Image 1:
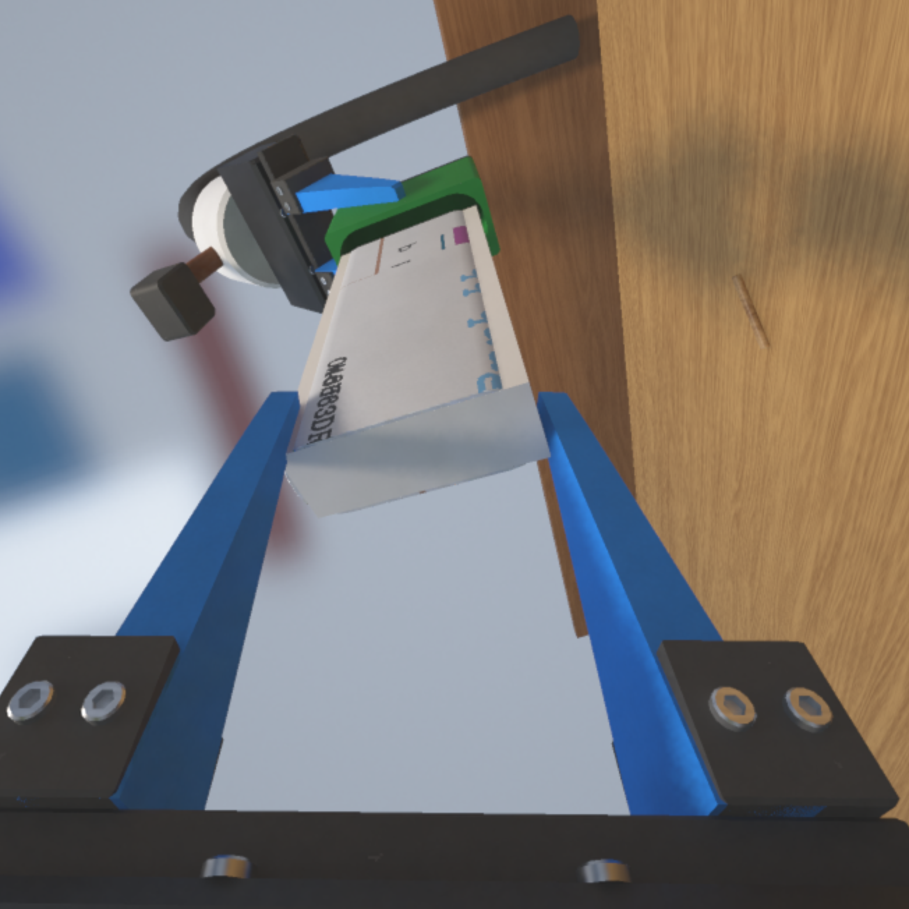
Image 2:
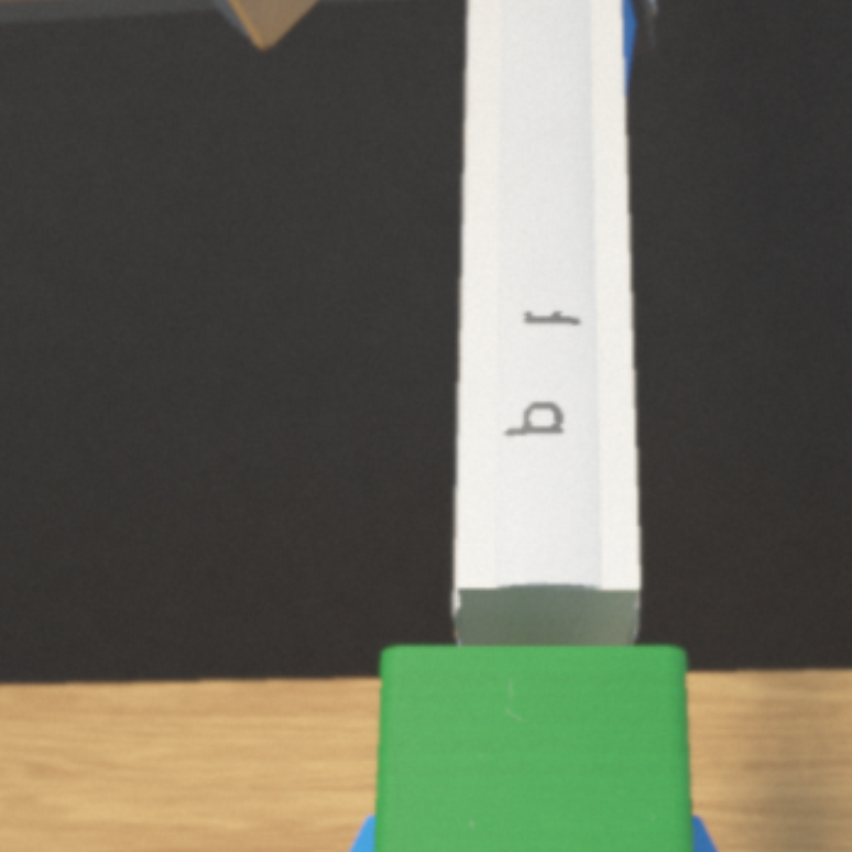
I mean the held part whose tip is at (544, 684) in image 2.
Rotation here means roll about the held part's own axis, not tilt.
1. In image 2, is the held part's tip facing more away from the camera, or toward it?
toward
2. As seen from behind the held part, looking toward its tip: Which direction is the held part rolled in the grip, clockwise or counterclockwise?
counterclockwise
